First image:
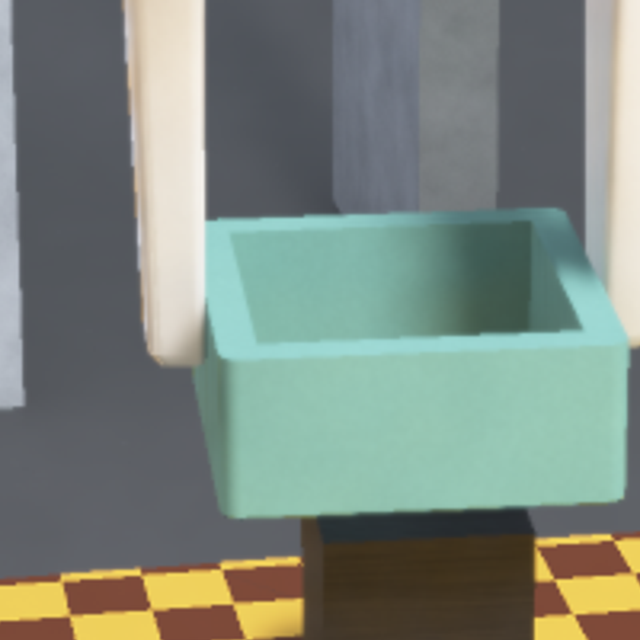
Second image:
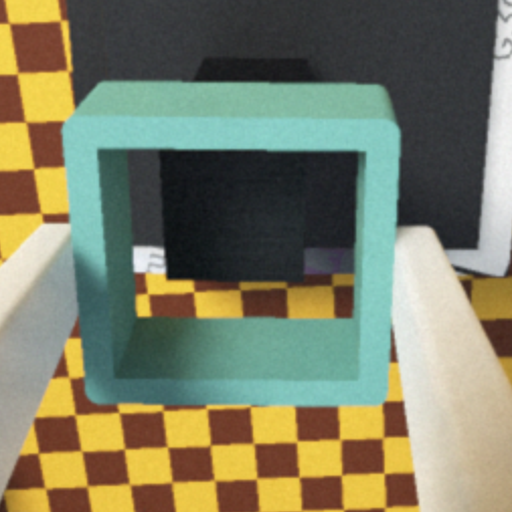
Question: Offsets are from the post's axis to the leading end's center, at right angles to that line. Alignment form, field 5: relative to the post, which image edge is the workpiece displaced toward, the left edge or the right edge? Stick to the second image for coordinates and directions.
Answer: Right edge

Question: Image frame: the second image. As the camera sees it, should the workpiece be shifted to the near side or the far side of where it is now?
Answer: the far side
